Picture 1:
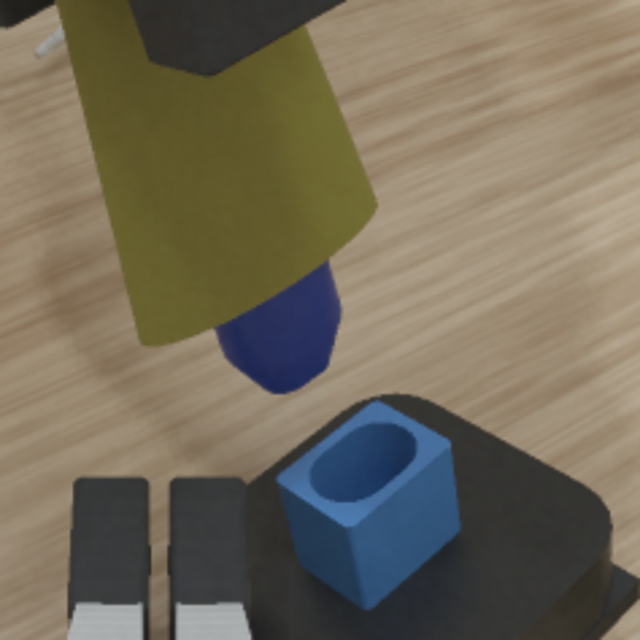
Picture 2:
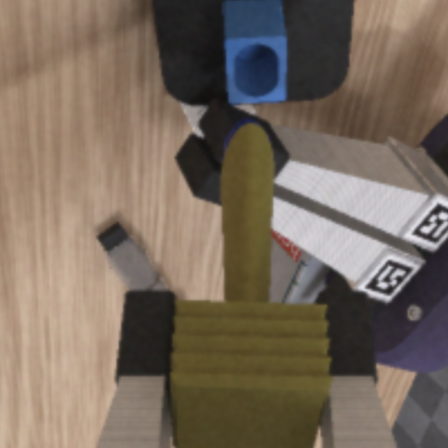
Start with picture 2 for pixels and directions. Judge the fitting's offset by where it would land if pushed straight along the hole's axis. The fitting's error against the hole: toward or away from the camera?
Away
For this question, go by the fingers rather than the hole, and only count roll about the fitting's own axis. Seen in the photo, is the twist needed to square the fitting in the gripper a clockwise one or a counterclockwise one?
It's a counterclockwise twist.
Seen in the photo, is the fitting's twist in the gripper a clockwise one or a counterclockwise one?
It's a clockwise twist.
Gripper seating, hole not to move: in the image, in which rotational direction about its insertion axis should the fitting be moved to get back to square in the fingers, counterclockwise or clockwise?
Counterclockwise
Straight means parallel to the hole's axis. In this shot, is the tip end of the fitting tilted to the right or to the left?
It's tilted to the right.
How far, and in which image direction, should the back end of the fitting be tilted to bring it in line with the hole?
3° to the right
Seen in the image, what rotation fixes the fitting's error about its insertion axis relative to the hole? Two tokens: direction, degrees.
anticlockwise 5
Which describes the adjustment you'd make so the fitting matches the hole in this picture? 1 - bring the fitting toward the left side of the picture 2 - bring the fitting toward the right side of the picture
2
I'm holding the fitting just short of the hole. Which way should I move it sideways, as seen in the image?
Right.
